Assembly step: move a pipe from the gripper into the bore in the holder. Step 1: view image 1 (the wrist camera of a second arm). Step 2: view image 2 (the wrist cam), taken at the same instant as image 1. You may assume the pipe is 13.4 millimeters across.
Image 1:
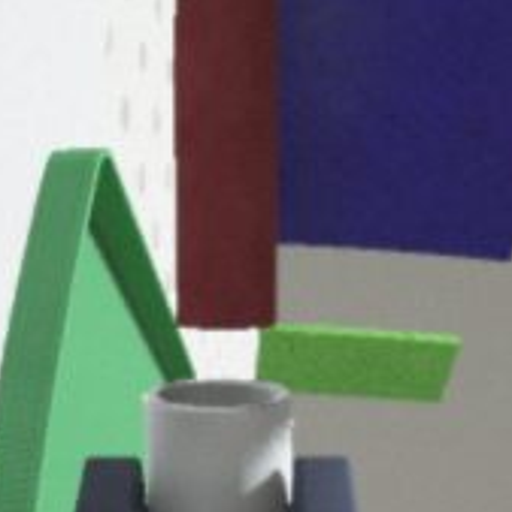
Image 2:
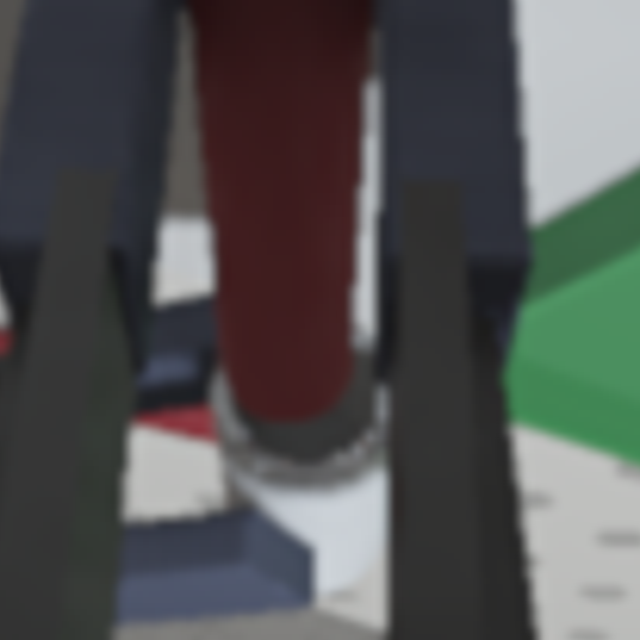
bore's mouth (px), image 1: (217, 392)
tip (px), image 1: (226, 324)
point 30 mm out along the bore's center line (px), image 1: (216, 174)
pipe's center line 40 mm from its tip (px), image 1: (225, 29)
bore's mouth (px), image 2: (307, 392)
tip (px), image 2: (287, 363)
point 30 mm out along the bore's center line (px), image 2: (308, 256)
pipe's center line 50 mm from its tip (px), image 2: (282, 76)
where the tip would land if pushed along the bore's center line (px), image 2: (288, 402)
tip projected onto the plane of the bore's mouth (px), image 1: (226, 395)
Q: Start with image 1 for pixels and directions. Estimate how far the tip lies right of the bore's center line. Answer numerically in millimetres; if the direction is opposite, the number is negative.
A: 1
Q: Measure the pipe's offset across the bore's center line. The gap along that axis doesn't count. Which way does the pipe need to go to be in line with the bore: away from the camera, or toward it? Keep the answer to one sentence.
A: It needs to go away from the camera.
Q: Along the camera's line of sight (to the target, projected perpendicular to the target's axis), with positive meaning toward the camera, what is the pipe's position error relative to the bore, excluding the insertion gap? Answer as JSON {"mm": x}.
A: {"mm": 2}
